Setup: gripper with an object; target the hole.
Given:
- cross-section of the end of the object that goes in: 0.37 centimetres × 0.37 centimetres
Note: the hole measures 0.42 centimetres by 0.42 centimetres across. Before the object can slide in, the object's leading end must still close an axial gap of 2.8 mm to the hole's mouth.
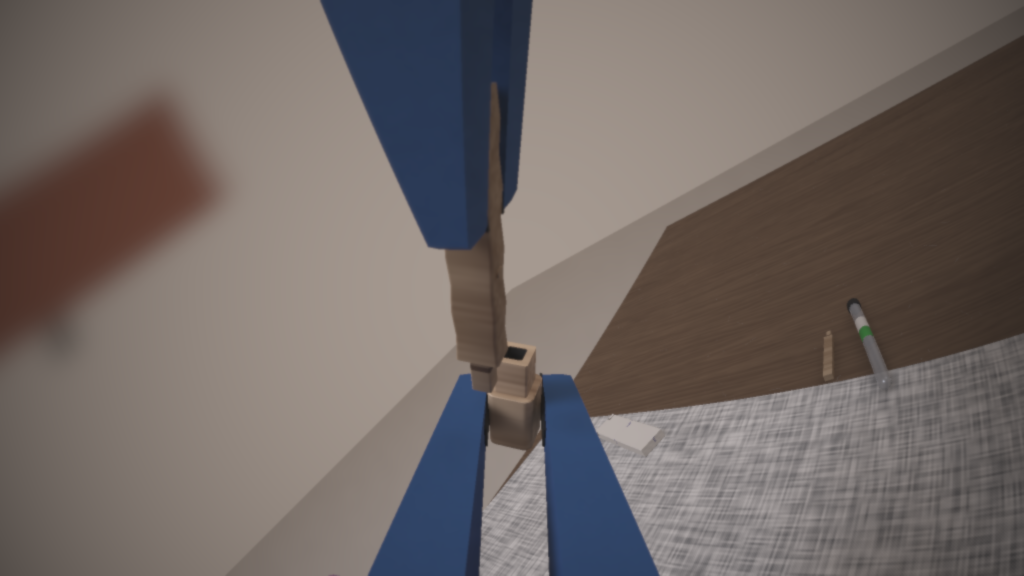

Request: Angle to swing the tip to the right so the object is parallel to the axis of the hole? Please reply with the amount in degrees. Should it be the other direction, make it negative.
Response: -1

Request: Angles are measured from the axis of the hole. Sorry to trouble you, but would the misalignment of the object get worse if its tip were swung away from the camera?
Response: Yes

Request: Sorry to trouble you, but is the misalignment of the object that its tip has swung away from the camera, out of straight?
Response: Yes

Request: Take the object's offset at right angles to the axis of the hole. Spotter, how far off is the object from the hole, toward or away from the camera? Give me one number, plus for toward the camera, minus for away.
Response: +13 mm

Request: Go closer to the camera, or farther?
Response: Farther.

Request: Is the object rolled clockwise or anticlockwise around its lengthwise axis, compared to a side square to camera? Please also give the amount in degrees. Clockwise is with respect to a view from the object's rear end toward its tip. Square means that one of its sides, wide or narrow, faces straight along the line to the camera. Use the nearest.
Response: 23° clockwise

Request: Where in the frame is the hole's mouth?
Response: (515, 353)

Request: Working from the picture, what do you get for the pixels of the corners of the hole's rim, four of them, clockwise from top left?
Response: (508, 346), (527, 349), (521, 360), (502, 357)

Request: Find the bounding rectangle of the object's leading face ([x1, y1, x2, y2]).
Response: [472, 376, 498, 394]

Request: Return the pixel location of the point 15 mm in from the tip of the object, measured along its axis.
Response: (479, 318)

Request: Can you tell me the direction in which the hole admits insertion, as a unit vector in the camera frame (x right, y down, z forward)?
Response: [0.01, 0.88, 0.47]

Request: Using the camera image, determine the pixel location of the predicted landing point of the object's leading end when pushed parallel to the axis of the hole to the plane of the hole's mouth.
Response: (485, 396)

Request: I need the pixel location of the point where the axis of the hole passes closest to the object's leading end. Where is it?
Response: (515, 342)

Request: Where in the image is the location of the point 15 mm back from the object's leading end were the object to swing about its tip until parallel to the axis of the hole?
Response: (481, 314)

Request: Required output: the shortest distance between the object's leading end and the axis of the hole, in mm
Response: 15

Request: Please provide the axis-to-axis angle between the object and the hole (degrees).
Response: 4
